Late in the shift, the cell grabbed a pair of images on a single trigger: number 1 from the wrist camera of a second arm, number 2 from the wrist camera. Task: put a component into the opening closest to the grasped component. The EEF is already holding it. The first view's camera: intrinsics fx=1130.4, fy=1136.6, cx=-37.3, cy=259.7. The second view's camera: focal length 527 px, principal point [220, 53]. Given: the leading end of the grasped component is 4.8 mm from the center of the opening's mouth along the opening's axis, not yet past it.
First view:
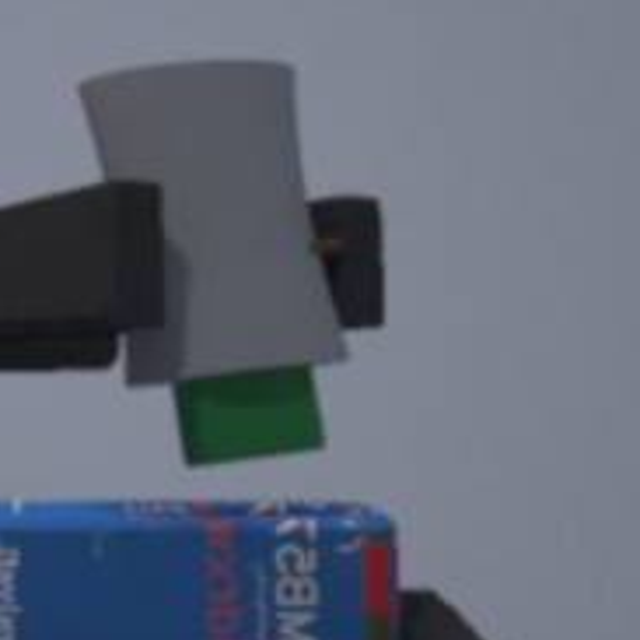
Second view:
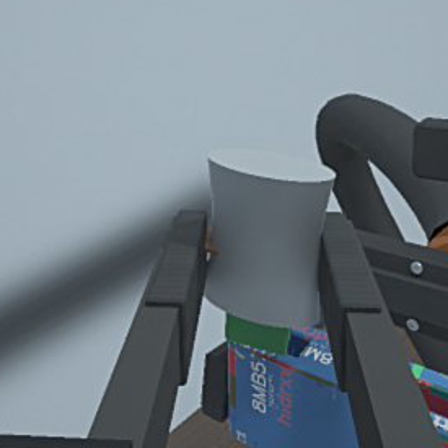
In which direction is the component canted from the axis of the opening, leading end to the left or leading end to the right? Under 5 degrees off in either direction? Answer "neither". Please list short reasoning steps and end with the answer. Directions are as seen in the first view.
Leading end at [255, 458]
30 mm back along its center line: [213, 221]
If it were straight, that would be at [248, 214]
The difference has a component of 36.0 px to the left
At about 8.13 px/mm, that's 36.0 / 8.13 = 4.4 mm
Its rear end leans asin(4.4 / 30) = 8° that way, so its leading end points to the right
=> right
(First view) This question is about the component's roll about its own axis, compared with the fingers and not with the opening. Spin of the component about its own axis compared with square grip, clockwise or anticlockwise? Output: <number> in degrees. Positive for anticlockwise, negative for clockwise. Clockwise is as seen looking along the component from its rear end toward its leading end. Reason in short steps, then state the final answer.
Across its leading end, its midline runs from [198, 466] to [310, 450]
Square in the fingers, that would run from [206, 465] to [301, 451]
So it's rolled about 14° clockwise
=> -14
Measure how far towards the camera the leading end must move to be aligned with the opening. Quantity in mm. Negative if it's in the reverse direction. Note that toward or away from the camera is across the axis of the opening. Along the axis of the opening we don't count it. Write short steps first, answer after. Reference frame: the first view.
The first view: leading end at [255, 458], opening at [267, 509]
The second view: leading end at [257, 337], opening at [276, 336]
Let g be the gap along the axis, d the offset away from the first view's camera, and s the offset to the right in the first view
s ≈ -1.2 mm
In the first view it looks 6.0 mm out along the axis: 0.99 g + 0.13 d = 6.0
In the second view it looks -4.8 mm across the axis (right is positive): -0.63 d - 0.77 s = -4.8
Solving: g = 4.9 mm, d = 9.1 mm
=> 9.1
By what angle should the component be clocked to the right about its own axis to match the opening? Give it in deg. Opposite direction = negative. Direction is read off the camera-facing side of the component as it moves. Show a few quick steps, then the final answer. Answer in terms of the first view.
Across its leading end, its midline runs from [198, 466] to [310, 450]
Matched to the opening, that would run from [194, 466] to [316, 450]
So it's rolled about 16° to the right
=> -16
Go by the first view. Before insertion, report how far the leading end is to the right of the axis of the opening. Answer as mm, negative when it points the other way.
-1.2
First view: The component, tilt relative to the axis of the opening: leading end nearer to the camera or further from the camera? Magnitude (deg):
nearer, 4 degrees
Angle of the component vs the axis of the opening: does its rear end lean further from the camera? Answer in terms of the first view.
yes
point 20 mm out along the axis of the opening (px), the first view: [262, 333]
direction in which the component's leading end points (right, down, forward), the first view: [0.13, 0.97, -0.19]
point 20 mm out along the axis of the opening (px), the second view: [276, 266]
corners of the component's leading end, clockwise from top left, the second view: [233, 320], [289, 335], [284, 356], [225, 339]
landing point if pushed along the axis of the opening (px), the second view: [257, 355]
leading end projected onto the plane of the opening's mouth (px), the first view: [256, 498]
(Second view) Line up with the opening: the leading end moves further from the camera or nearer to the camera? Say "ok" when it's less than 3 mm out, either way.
further
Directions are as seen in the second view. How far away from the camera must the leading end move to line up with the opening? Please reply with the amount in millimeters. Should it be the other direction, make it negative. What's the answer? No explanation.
7.7
